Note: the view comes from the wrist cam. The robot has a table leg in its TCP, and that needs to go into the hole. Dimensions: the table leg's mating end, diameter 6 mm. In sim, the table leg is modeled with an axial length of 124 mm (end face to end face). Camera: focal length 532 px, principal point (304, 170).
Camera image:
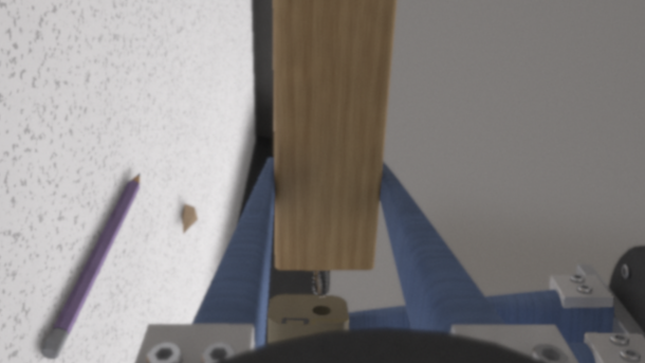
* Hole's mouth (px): (321, 310)
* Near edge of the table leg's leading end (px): (321, 296)
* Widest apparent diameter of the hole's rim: 19 px
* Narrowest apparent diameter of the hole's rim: 10 px
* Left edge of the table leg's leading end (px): (313, 290)
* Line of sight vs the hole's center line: 60°
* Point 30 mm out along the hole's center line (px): (324, 233)
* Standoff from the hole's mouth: 7.6 mm
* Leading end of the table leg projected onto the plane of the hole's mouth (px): (320, 309)
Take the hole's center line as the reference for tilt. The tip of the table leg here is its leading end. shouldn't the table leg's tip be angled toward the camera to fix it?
yes
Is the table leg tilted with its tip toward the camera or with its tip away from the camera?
It's tilted 11° with its tip away from the camera.
